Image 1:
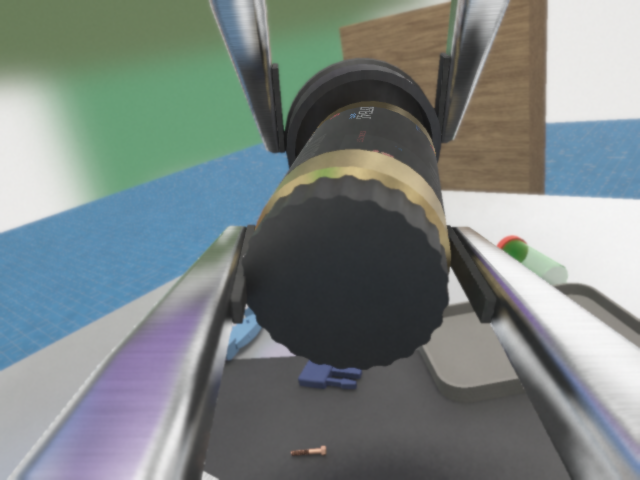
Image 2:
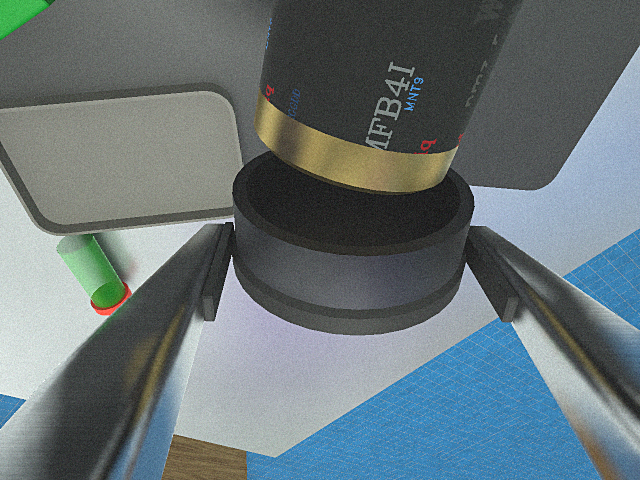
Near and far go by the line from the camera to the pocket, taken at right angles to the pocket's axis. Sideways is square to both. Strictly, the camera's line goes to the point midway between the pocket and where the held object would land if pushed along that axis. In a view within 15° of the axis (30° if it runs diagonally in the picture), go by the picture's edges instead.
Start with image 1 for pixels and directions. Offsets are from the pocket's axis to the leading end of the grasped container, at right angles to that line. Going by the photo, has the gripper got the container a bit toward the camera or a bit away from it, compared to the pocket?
A bit away from the camera, 3 mm.
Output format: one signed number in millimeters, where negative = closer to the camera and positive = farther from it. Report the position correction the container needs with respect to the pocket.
-3
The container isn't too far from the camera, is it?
Yes, it is.
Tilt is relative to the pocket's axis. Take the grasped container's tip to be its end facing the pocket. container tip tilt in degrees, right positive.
11
